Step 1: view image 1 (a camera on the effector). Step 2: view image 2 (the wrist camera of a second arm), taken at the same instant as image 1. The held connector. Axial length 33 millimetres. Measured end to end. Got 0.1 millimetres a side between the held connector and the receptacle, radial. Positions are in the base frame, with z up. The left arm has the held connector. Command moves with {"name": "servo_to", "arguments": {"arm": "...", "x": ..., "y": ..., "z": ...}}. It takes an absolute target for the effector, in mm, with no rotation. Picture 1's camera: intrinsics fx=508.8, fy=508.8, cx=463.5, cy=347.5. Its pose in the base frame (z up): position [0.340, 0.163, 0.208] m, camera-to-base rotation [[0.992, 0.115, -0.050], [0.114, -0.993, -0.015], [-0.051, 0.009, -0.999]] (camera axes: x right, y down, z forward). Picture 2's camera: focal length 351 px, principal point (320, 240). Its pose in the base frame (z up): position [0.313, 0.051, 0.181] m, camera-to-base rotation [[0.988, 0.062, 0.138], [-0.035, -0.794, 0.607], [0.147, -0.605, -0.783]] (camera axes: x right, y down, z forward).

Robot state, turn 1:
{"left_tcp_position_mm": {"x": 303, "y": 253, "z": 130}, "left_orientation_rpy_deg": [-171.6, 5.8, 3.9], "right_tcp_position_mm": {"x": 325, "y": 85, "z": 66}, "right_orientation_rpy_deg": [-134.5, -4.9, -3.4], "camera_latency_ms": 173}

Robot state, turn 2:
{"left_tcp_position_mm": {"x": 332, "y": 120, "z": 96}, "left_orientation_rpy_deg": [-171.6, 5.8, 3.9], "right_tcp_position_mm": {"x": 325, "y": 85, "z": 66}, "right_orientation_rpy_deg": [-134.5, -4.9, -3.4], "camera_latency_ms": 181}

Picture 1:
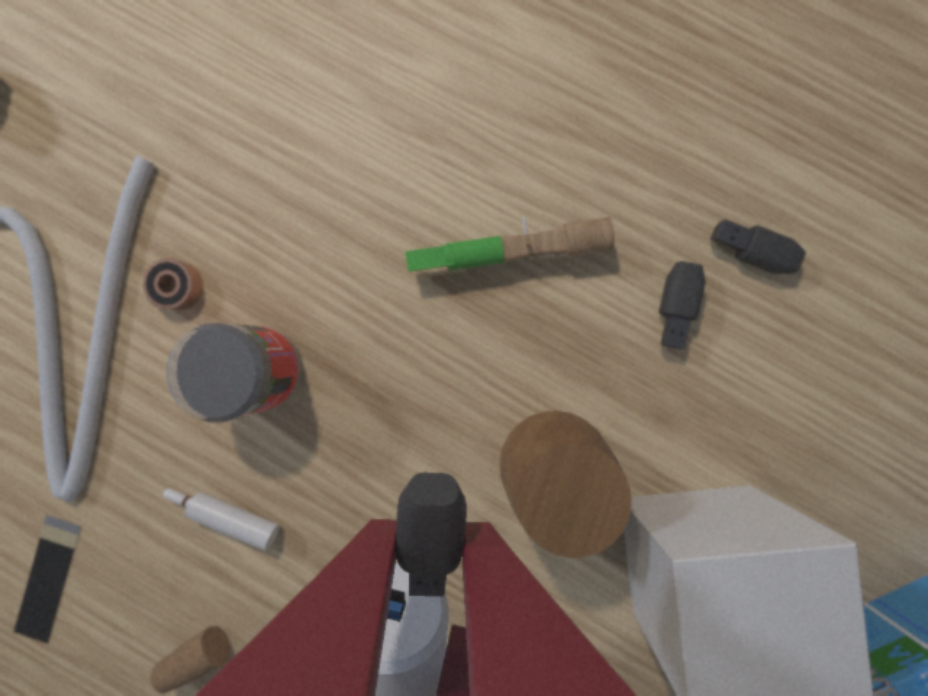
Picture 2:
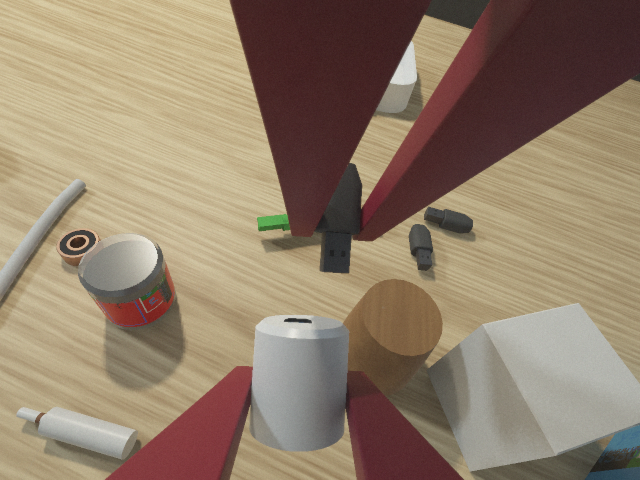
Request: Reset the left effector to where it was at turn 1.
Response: {"name": "servo_to", "arguments": {"arm": "left", "x": 303, "y": 253, "z": 130}}
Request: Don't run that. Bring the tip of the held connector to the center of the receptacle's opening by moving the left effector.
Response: {"name": "servo_to", "arguments": {"arm": "left", "x": 322, "y": 108, "z": 86}}
